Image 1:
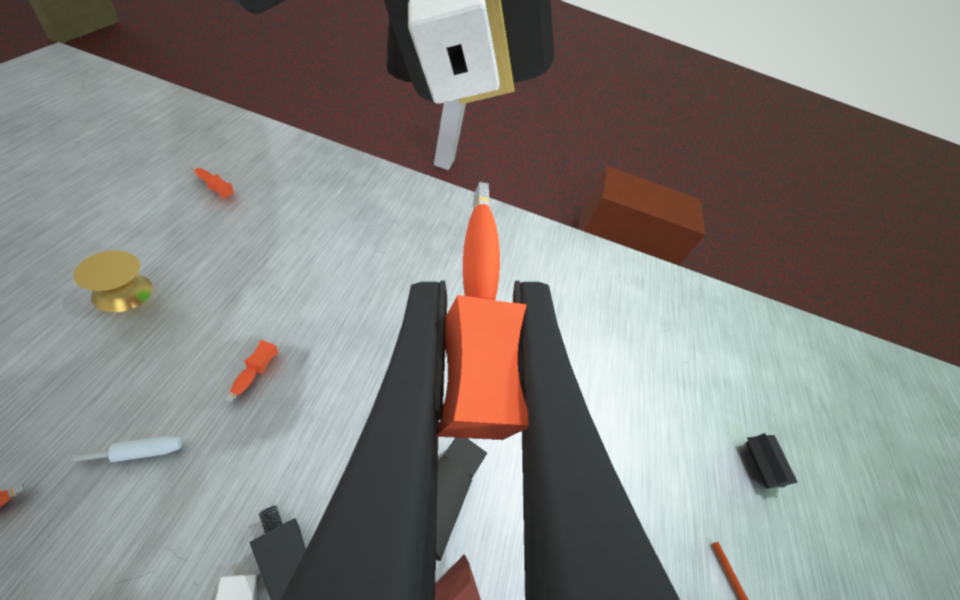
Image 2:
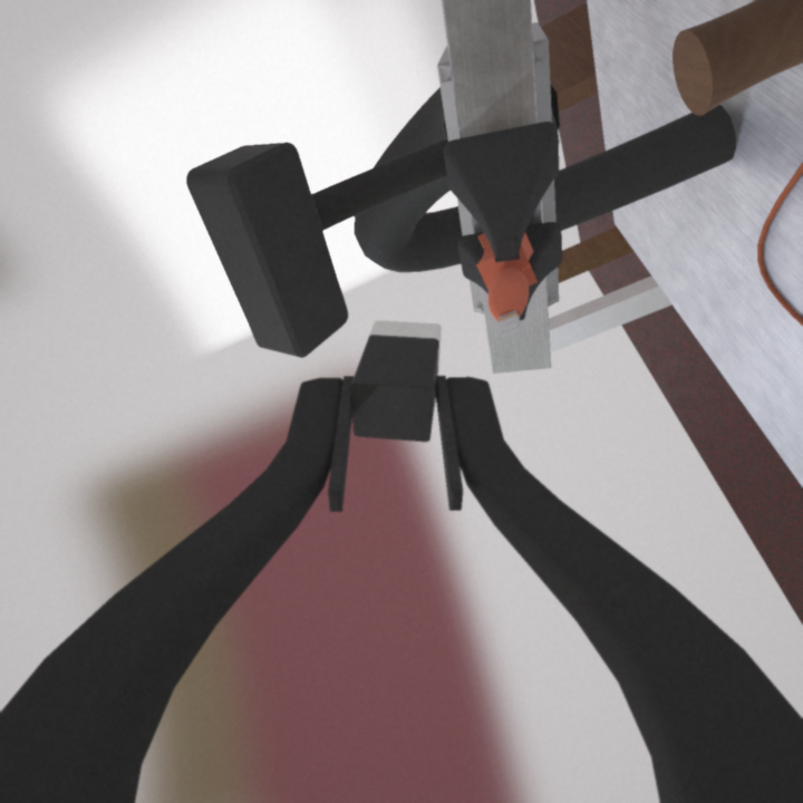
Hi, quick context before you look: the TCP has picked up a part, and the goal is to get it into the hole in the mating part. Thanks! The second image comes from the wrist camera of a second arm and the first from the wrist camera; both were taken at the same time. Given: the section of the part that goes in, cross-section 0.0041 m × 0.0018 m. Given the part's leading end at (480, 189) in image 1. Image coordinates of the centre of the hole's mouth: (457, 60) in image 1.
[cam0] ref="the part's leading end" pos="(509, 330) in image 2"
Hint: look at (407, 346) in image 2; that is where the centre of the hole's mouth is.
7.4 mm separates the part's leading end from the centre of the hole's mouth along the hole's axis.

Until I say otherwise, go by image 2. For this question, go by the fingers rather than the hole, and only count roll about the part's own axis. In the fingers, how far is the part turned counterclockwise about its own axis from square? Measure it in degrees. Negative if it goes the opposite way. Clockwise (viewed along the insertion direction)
-17

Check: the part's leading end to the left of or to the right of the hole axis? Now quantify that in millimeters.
right, 21.0 mm

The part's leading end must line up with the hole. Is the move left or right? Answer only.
left

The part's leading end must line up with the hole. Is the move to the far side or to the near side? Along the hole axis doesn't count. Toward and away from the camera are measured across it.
far side

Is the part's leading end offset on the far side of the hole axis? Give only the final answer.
no

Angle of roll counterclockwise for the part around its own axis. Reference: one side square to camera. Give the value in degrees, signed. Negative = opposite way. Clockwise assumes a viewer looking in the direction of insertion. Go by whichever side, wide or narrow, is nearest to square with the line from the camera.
-20

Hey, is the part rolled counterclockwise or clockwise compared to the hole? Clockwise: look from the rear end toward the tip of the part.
clockwise

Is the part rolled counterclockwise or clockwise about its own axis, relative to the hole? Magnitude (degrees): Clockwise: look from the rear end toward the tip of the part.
clockwise, 29°

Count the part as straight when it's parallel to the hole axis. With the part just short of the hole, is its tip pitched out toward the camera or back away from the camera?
Back away from the camera

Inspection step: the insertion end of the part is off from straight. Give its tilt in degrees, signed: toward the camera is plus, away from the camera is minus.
-5°

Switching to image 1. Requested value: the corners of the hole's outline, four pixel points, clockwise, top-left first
(446, 47), (461, 43), (468, 72), (453, 75)

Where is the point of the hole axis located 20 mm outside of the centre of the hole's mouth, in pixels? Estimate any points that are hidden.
(466, 150)

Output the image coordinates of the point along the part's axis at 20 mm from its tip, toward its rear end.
(480, 280)

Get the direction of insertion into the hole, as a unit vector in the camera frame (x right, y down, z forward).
[-0.08, -0.87, 0.48]

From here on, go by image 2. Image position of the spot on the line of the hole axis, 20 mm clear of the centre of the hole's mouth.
(417, 305)

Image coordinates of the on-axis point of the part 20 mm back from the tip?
(507, 286)

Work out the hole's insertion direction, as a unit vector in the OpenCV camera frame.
[-0.12, 0.56, -0.82]

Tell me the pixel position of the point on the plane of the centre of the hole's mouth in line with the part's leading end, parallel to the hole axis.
(510, 347)

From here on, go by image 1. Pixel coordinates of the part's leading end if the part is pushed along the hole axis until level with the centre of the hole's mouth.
(477, 161)
